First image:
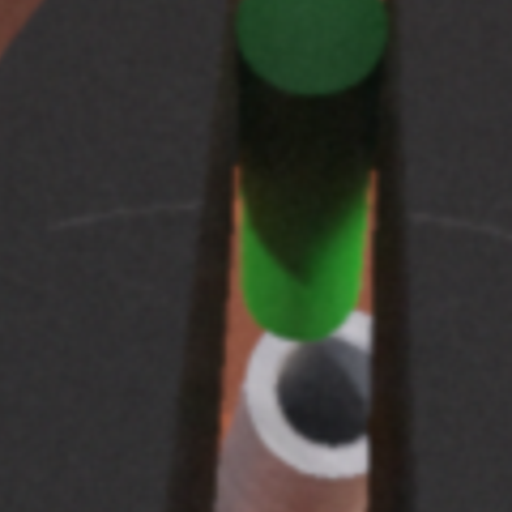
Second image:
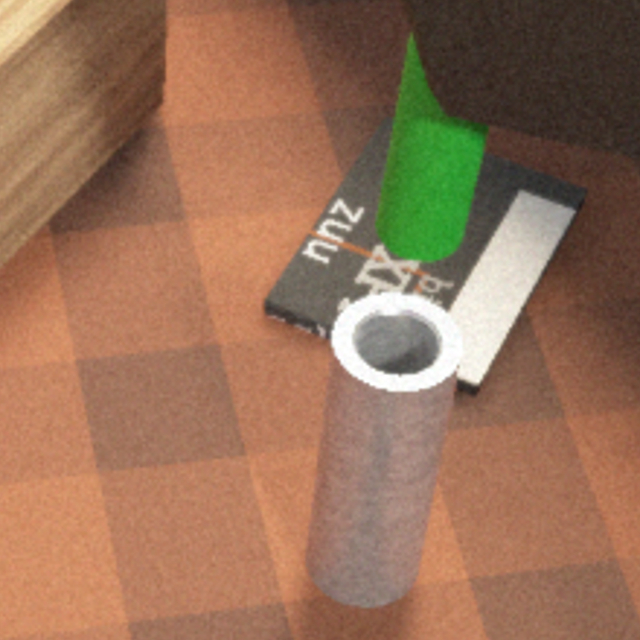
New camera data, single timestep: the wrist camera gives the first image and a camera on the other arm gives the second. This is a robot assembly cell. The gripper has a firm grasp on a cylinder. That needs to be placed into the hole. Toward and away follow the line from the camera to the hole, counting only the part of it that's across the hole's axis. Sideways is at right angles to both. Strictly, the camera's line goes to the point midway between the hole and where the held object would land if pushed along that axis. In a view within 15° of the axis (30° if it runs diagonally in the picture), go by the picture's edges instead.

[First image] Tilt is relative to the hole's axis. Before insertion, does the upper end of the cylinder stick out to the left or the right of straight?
left
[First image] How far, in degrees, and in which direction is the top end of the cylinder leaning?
6° to the left
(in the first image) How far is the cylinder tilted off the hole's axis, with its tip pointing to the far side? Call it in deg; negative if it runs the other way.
3
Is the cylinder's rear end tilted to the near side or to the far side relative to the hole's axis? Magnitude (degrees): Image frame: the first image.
Near side, 3 deg
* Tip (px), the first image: (300, 284)
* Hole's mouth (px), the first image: (331, 389)
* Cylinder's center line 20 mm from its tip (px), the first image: (306, 147)
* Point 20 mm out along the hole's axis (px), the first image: (378, 278)
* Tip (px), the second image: (419, 226)
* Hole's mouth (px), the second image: (397, 341)
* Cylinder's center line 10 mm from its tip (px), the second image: (438, 140)
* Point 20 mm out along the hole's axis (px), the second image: (425, 166)
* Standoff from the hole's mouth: 18 mm
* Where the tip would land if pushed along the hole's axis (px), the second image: (395, 378)
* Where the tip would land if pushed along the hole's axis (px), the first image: (266, 381)
